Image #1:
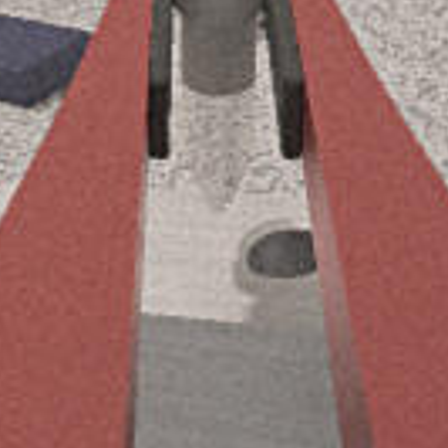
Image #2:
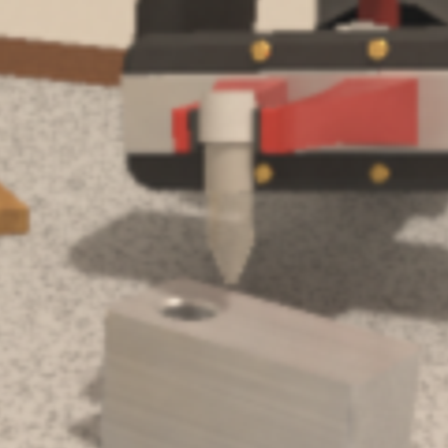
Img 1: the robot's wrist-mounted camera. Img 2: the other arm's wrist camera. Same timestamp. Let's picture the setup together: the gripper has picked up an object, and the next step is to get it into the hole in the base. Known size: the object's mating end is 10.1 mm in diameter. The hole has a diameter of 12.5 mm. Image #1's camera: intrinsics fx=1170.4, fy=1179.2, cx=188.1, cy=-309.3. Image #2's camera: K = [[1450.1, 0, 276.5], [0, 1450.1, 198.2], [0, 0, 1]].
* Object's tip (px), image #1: (217, 208)
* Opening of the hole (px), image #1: (289, 245)
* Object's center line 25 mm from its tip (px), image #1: (218, 45)
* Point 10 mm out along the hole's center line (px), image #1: (281, 178)
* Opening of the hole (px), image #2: (187, 309)
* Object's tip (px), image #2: (231, 282)
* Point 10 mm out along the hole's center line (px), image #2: (190, 266)
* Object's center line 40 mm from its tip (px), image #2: (227, 101)
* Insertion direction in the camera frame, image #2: [-0.07, 0.96, 0.26]
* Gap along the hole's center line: 7.4 mm
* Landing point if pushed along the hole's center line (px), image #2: (229, 313)
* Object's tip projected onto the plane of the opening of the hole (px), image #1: (224, 258)
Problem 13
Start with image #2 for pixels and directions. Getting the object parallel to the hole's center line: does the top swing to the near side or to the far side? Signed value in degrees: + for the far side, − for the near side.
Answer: -9.8
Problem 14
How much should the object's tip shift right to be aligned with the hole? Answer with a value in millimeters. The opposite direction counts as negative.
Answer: -9.3
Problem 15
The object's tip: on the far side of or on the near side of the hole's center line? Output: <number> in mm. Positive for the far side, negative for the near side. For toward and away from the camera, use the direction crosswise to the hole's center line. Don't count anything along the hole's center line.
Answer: -1.3
